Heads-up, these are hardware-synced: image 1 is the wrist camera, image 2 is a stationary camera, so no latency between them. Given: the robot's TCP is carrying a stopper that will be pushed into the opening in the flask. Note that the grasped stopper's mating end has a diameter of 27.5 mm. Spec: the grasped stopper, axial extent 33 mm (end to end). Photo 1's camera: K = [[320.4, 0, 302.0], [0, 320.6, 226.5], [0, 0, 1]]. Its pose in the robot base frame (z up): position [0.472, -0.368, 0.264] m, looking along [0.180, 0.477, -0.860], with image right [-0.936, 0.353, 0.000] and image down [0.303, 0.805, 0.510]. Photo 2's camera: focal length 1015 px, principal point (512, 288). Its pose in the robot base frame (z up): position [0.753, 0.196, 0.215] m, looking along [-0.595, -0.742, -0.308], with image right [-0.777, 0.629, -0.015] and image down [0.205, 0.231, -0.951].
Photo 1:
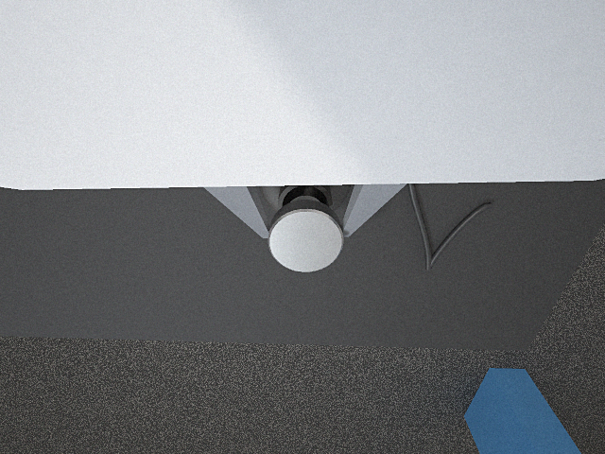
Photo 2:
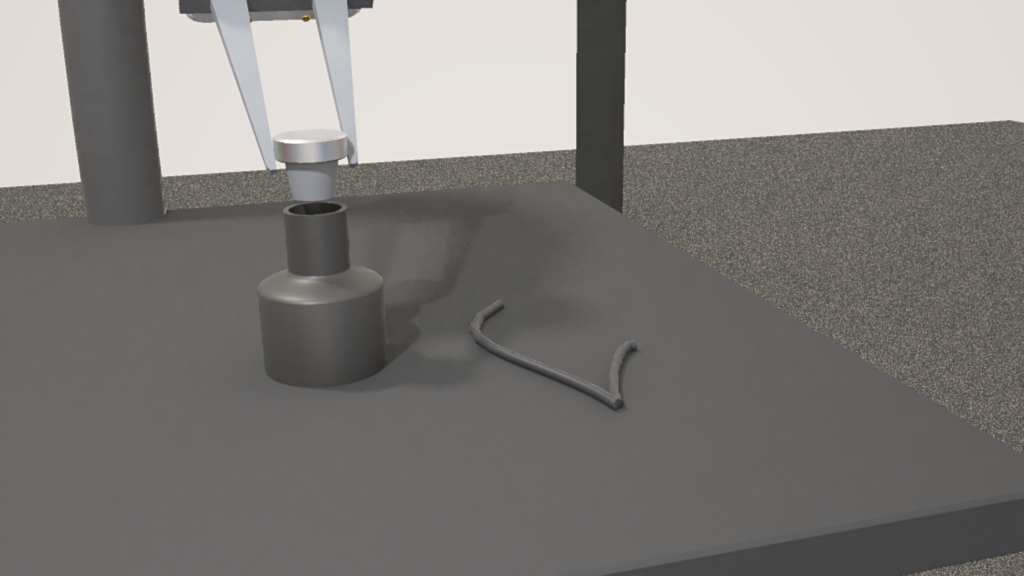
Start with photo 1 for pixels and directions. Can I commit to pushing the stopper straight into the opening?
Yes. It's lined up and straight, so push it straight in.
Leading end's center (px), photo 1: (305, 212)
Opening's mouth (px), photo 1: (305, 207)
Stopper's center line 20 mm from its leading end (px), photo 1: (305, 230)
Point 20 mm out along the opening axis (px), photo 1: (305, 223)
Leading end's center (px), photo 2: (314, 196)
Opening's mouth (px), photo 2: (315, 208)
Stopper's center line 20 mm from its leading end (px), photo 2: (311, 159)
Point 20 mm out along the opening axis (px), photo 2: (312, 171)
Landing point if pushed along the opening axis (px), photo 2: (315, 208)
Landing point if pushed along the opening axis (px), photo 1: (305, 207)
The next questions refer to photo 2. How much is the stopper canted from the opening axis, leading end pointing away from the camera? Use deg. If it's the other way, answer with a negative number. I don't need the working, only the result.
0
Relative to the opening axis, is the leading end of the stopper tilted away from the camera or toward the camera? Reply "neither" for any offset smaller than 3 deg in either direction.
neither
